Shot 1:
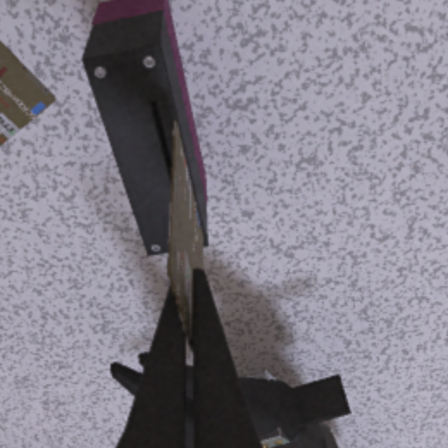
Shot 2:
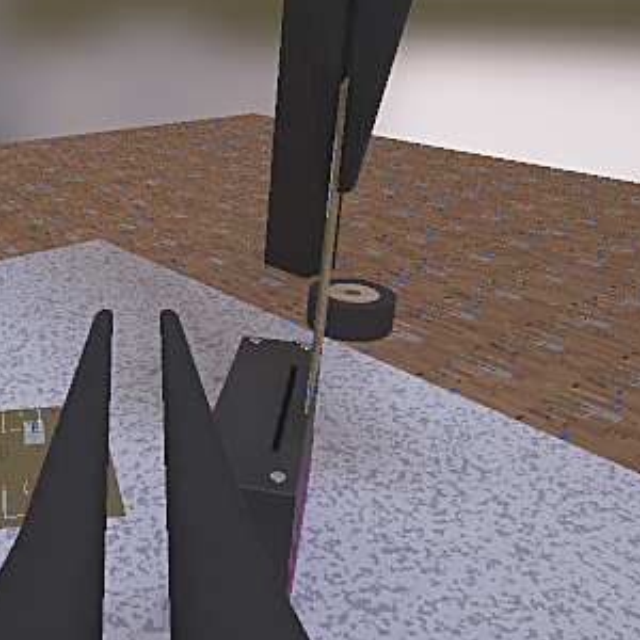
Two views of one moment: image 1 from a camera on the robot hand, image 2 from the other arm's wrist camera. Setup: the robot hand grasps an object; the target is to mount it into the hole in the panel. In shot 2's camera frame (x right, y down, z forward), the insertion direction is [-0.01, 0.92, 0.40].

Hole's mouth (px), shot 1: [169, 164]
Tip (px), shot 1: [189, 182]
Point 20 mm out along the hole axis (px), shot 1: [168, 191]
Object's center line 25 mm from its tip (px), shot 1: [189, 218]
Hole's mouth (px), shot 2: [285, 404]
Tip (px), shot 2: [315, 373]
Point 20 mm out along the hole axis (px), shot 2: [290, 346]
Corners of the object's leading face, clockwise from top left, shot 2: [320, 342], [322, 342], [308, 411], [305, 411]
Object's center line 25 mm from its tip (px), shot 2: [323, 296]
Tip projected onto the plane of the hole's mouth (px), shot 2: [311, 411]
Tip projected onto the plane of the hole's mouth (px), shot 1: [189, 165]
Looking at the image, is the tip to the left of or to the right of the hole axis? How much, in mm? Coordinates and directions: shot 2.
Right, 8.0 mm
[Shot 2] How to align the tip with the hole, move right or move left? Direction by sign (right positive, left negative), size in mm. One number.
-8.0
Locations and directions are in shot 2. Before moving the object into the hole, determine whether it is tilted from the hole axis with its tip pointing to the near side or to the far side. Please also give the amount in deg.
Near side, 2 degrees
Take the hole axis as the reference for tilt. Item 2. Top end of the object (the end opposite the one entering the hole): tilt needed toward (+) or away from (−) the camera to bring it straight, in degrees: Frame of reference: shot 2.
2°
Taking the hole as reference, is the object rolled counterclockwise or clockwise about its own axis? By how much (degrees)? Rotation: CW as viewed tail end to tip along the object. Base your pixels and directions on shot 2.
0 degrees
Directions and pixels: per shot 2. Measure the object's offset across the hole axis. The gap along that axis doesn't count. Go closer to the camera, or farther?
Farther.
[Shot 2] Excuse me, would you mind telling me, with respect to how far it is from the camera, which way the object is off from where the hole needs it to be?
Too near the camera
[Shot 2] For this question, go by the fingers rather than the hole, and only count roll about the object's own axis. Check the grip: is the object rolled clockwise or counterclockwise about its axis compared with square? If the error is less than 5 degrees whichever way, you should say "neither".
Counterclockwise
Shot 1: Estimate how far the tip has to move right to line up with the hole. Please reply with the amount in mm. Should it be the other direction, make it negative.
-8.4
